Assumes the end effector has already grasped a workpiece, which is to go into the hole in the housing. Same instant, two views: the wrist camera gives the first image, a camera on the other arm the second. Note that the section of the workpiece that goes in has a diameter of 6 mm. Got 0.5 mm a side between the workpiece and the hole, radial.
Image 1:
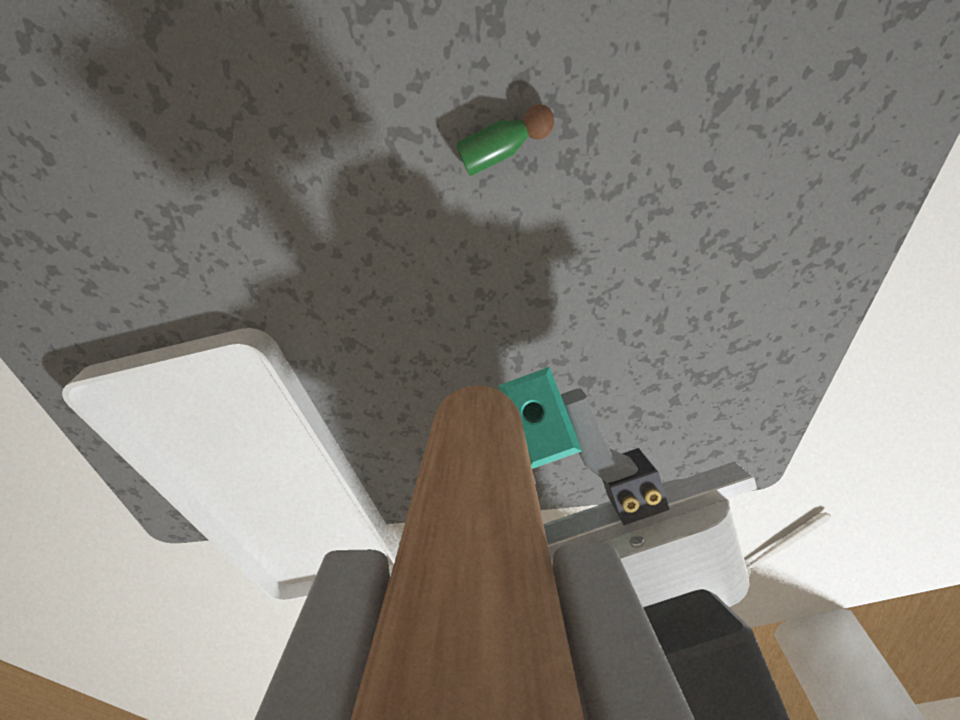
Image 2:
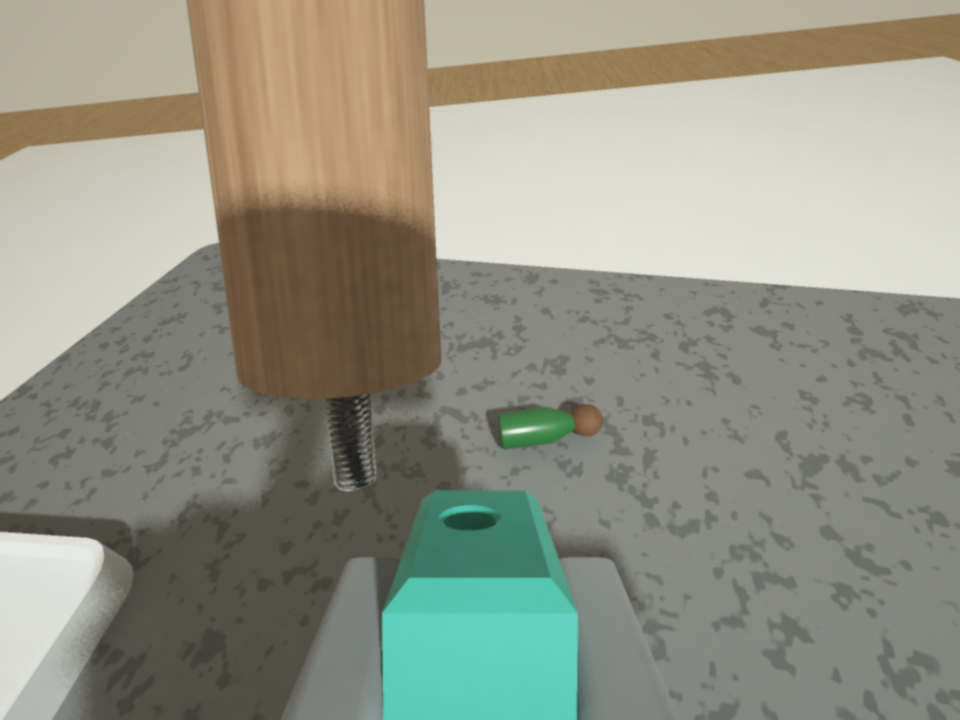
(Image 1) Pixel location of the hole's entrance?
(533, 412)

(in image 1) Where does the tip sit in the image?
(478, 412)

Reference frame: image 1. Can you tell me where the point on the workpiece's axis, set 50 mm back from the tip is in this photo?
(476, 475)

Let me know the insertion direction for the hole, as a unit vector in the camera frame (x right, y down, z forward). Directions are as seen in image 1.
[0.10, 0.08, 0.99]

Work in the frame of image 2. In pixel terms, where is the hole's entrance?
(470, 517)

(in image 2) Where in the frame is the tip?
(355, 480)

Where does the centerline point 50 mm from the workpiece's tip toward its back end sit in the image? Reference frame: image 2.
(320, 84)

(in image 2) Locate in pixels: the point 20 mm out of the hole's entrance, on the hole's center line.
(469, 364)

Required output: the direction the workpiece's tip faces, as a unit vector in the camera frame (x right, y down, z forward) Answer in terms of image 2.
[-0.01, 0.95, 0.30]

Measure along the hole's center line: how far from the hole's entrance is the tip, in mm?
2.9 mm

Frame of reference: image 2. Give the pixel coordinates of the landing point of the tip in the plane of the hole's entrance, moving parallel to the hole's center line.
(355, 499)

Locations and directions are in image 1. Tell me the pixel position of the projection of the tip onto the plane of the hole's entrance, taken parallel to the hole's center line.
(479, 412)

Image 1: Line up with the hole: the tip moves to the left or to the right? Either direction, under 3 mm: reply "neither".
Right

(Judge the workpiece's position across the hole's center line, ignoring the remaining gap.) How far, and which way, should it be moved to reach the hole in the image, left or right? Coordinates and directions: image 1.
17.7 mm right

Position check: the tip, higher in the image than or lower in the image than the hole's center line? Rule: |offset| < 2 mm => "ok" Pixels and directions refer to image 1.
ok

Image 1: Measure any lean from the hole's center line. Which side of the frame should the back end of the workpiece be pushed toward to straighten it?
Left

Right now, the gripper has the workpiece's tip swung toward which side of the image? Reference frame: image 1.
Left

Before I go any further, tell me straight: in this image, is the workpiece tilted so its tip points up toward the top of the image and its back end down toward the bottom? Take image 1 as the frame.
Yes

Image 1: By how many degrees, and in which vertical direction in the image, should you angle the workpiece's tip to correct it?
13° down
